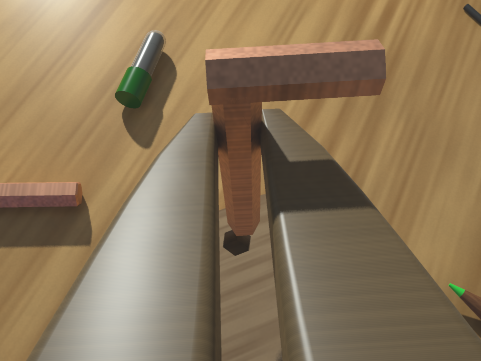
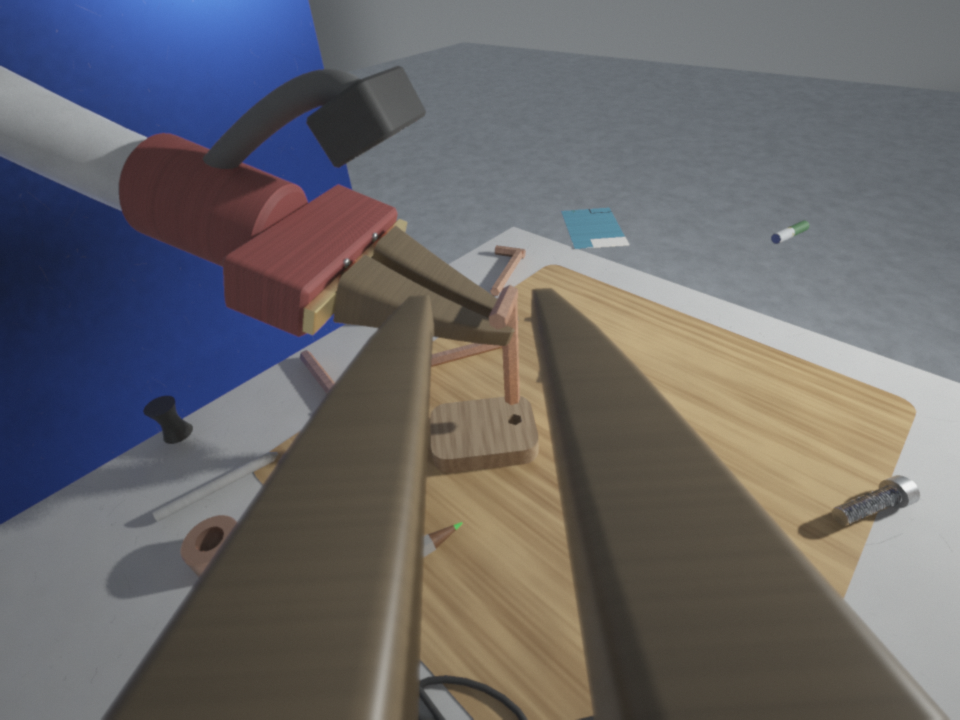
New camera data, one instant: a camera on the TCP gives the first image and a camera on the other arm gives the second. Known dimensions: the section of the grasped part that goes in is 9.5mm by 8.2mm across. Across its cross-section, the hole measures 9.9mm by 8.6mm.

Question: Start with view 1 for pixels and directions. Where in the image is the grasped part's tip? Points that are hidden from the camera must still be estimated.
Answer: (243, 222)

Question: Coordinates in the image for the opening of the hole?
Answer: (236, 241)

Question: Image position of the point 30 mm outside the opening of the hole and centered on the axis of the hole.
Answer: (243, 202)

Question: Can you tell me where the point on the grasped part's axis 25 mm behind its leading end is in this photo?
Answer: (241, 187)

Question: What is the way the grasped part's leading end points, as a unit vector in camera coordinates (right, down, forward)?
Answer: [0.03, 0.43, 0.90]

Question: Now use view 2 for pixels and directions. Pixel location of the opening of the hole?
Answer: (514, 419)

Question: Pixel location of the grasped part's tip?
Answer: (512, 400)

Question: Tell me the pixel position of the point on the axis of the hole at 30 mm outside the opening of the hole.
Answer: (513, 384)

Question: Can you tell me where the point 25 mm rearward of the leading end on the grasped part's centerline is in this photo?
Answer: (511, 367)

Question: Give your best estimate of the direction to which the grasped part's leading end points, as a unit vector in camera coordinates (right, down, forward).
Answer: [0.06, 0.81, 0.58]

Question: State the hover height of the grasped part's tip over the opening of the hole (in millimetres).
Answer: 17.6

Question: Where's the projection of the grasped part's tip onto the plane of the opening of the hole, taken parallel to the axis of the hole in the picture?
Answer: (512, 420)

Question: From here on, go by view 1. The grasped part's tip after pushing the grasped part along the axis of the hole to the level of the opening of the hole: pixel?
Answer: (240, 244)

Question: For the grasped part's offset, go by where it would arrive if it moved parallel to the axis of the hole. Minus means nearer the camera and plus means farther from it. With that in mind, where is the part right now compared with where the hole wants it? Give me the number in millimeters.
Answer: -0.7 mm

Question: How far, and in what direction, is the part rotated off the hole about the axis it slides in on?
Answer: 20.4 degrees clockwise

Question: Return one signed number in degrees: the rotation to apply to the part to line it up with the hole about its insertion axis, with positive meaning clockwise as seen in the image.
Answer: -20.4

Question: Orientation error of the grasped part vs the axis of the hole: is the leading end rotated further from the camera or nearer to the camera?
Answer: Further

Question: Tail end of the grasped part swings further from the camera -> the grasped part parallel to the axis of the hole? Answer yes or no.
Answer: Yes

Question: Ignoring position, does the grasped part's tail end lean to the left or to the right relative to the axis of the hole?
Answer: Left

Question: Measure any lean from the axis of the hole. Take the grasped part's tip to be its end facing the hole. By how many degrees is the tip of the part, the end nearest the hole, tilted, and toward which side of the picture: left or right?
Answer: 4.7° to the right
